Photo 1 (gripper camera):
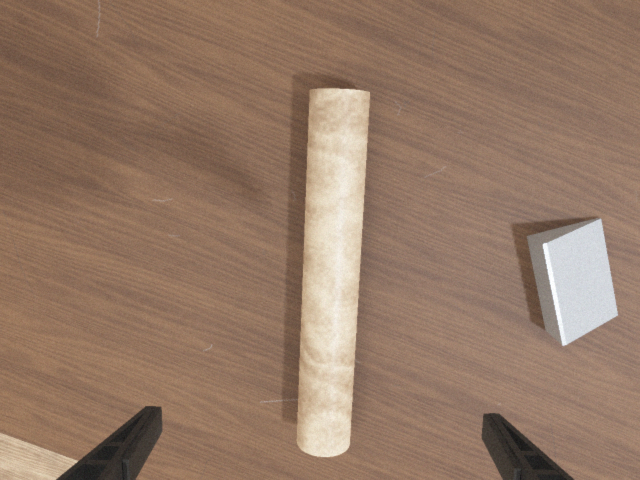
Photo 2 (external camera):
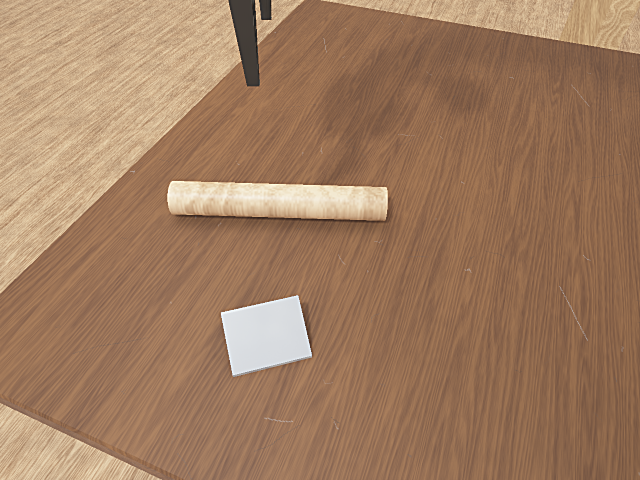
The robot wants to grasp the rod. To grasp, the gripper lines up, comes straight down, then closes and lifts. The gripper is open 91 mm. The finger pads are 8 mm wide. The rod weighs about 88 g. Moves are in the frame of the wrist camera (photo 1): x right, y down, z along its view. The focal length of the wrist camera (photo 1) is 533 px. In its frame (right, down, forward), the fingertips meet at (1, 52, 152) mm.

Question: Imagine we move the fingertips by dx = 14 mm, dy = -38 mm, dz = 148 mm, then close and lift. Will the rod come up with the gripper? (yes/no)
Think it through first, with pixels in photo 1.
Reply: Open fingertips: (264, 263) and (426, 266)
Their height above the table: 6 mm
Way in: clear.
The fingers overlap it by 25 mm from their tips.
Width at the pads: 30 mm
Once gripped, the pads press on it head-on.
Weight: about 88 g
Center of mass: (331, 277), 5 mm horizontally from the middle of where it's gripped
The pads can hold that.
Answer: yes
